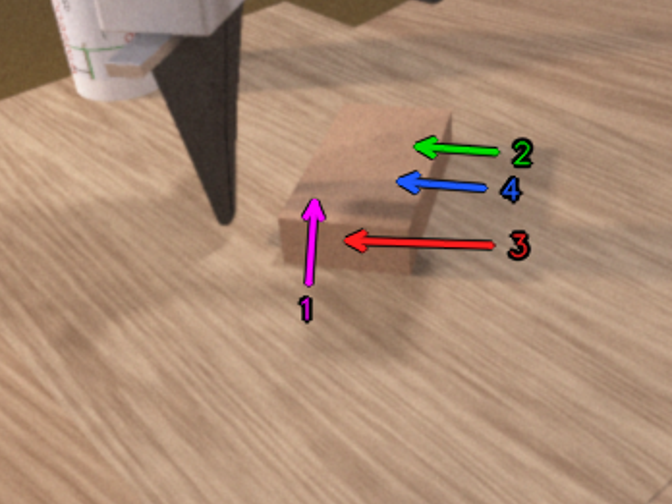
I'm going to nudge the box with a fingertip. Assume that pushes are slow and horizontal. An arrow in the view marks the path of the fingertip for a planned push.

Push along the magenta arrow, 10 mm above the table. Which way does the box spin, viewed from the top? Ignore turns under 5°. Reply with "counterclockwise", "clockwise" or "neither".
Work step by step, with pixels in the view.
The push goes from [308, 283] to [314, 202].
In the view, it goes mostly up.
The center of mass is at [373, 180]. Projected to the push's height, it's at [374, 185].
The push's line passes left of the center of mass.
Pushing up, left of the center of mass, turns it clockwise.
Answer: clockwise
